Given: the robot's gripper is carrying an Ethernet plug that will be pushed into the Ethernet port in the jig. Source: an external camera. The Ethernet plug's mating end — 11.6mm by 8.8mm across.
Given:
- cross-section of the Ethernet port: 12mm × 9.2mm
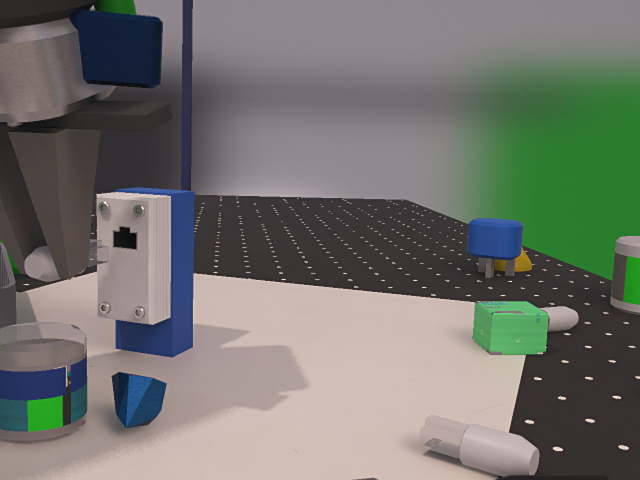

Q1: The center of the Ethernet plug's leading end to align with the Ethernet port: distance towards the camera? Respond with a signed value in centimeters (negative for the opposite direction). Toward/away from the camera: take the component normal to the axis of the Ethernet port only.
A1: 0.08
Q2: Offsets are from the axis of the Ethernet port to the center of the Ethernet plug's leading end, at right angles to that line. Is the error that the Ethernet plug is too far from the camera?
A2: Yes
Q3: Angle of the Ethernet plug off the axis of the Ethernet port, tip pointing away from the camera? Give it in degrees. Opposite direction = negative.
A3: 0
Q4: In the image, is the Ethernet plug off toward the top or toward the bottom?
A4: Bottom
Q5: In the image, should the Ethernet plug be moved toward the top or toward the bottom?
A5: Top
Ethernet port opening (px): (124, 240)
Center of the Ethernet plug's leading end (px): (97, 252)
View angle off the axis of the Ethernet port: 36°
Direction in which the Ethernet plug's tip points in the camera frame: [0.34, -0.12, 0.93]
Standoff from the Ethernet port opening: 1.90 cm
